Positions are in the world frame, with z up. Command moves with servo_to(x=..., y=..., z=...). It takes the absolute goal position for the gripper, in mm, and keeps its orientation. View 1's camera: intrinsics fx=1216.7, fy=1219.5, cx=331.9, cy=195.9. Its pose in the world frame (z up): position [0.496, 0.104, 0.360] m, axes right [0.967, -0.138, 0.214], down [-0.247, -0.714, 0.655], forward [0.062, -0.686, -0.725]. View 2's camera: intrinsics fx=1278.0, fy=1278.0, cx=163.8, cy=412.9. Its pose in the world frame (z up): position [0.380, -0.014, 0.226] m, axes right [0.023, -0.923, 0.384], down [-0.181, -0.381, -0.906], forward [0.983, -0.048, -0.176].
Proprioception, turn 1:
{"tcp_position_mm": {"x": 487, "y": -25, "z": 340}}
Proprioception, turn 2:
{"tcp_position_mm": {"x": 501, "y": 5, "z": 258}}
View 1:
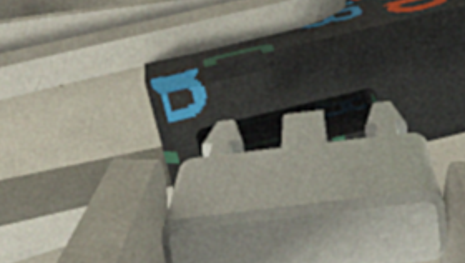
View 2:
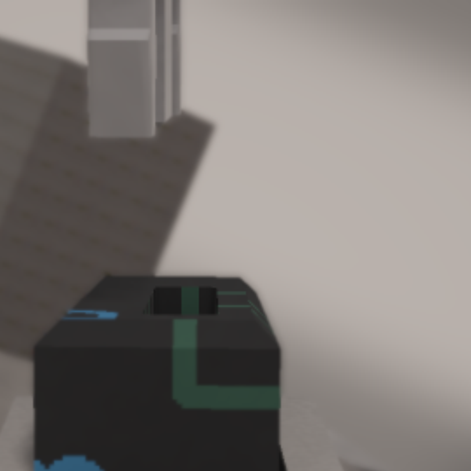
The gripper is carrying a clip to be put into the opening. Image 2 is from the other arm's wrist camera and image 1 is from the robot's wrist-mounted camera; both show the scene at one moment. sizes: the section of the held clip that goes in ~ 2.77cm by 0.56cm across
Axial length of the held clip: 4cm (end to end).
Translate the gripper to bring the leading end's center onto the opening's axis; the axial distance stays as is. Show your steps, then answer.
Now at {"x": 501, "y": 5, "z": 258}
Move by {"x": -1, "y": -4, "z": 2}
x: 501 - 1 = 500
y: 5 - 4 = 1
z: 258 + 2 = 260
Answer: servo_to(x=500, y=1, z=260)
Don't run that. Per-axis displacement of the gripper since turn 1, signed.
{"x": 14, "y": 30, "z": -82}
